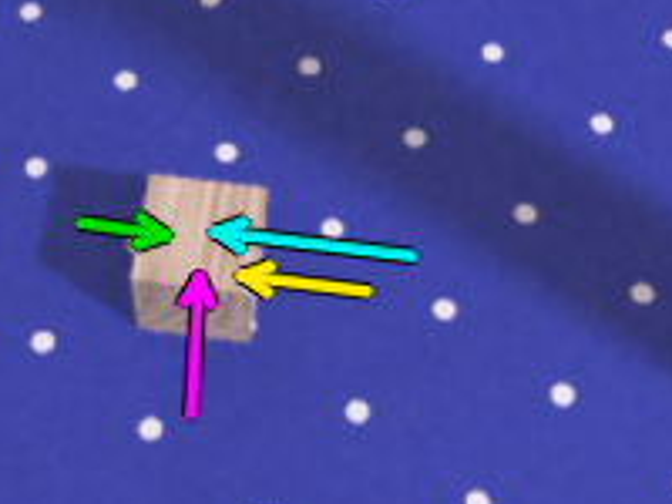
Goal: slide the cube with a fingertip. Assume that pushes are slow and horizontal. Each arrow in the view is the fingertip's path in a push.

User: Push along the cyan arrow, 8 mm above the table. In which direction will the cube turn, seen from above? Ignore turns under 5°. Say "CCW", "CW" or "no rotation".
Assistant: CCW
